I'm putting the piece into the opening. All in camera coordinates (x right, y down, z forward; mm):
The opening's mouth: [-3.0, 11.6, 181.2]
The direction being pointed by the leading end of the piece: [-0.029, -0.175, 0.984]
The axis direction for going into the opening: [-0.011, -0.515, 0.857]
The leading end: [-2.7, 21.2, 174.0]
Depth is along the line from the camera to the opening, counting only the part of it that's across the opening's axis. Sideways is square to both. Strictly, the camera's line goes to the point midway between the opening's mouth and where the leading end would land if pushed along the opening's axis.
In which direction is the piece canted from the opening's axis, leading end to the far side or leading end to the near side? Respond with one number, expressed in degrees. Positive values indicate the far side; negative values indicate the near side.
21
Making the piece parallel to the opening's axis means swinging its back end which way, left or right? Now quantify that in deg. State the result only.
1 deg left
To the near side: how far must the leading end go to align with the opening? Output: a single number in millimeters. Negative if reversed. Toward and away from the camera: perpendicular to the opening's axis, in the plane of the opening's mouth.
4.6
